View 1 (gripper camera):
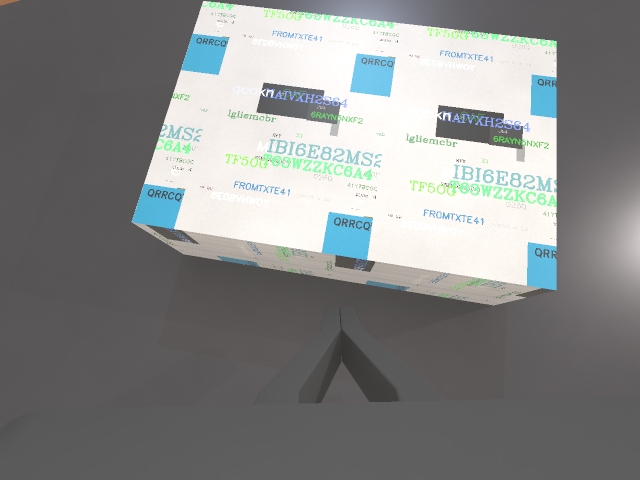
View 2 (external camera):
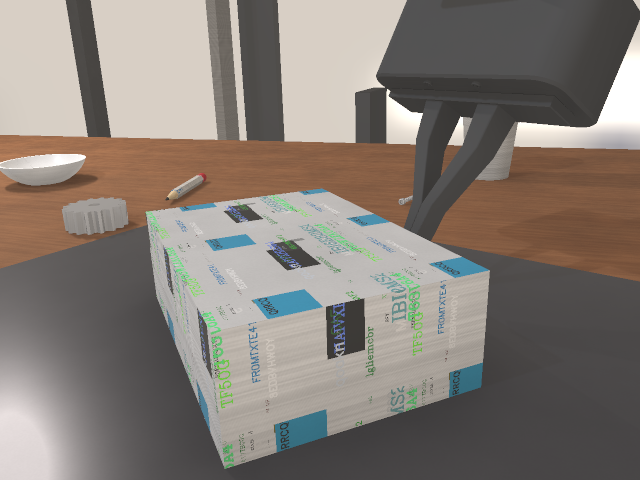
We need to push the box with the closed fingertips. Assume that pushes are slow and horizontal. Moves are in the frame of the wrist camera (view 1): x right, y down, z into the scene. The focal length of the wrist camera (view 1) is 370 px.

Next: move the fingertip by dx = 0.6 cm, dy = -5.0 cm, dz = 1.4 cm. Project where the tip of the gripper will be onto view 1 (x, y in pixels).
(351, 200)

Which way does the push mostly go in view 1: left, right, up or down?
up

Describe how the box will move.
It slides along with almost no turn.

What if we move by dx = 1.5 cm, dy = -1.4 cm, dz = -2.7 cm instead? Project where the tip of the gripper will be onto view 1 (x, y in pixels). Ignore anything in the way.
(388, 297)

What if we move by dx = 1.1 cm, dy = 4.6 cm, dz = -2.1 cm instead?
(374, 468)

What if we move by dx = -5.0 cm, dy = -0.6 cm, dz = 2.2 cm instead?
(229, 297)
